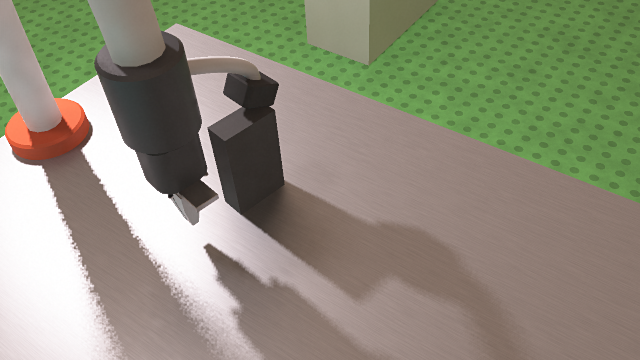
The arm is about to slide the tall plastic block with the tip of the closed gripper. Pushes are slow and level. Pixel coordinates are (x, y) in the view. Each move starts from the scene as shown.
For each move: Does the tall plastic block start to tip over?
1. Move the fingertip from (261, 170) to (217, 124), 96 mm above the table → Yes.
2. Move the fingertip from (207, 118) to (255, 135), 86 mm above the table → Yes.
